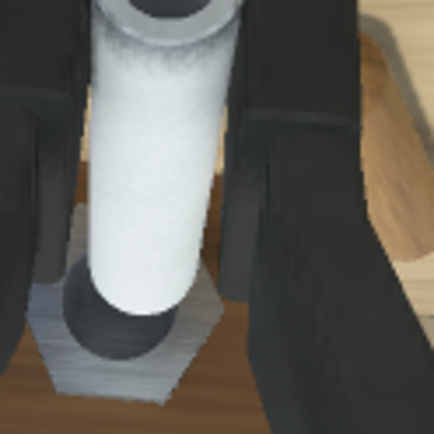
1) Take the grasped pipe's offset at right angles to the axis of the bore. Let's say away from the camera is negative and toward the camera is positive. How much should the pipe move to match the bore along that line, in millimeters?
+1.8 mm
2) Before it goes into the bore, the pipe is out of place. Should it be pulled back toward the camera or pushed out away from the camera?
Pulled back
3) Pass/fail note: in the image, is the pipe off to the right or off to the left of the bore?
Off to the right
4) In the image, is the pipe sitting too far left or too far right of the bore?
Right
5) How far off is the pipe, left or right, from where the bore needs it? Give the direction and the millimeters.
2.3 mm right
